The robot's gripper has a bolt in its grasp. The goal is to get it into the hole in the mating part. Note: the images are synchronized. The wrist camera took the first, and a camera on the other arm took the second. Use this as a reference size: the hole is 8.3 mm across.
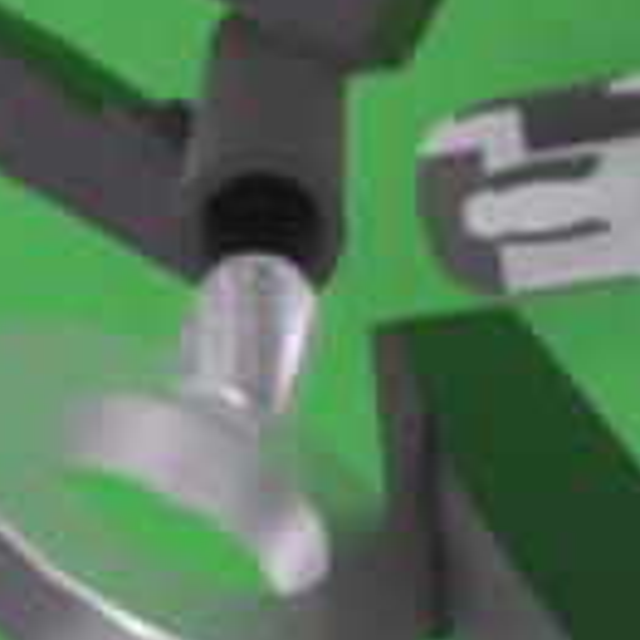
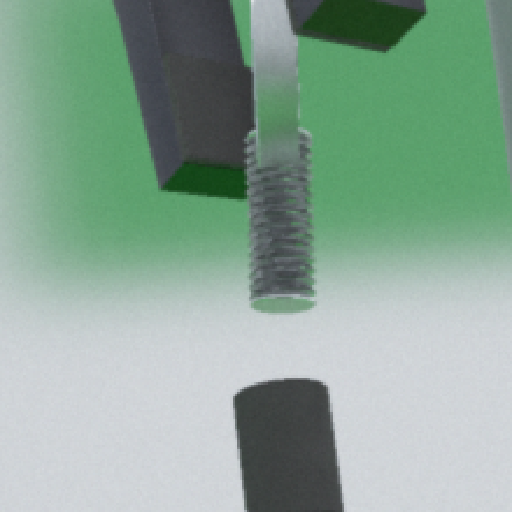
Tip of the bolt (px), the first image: [258, 311]
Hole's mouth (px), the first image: [260, 233]
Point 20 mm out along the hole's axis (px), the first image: [251, 339]
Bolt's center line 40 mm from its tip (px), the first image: [134, 614]
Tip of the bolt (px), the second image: [282, 306]
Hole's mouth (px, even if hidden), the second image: [280, 391]
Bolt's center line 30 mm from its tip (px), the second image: [277, 58]
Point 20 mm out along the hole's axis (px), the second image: [260, 227]
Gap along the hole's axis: 10 mm
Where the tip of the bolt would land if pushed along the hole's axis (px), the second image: [293, 391]
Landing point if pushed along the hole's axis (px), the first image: [262, 258]
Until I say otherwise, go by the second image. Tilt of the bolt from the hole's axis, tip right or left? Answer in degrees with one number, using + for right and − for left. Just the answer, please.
-6
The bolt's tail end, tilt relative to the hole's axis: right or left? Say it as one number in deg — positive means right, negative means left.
+6
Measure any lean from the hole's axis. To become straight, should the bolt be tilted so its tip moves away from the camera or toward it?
It should be tilted so its tip moves toward the camera.
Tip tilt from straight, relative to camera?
5° away from the camera.
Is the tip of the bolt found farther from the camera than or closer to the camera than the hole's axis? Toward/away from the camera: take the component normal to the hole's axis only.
Farther
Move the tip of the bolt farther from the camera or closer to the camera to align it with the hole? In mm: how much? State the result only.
Closer, 1 mm
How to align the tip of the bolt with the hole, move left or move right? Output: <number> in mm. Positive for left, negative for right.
+1
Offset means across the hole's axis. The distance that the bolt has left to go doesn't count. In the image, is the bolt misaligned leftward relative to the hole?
No
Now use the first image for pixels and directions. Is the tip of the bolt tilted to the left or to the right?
The tip is tilted to the right.
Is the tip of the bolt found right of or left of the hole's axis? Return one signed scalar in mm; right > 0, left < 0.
0
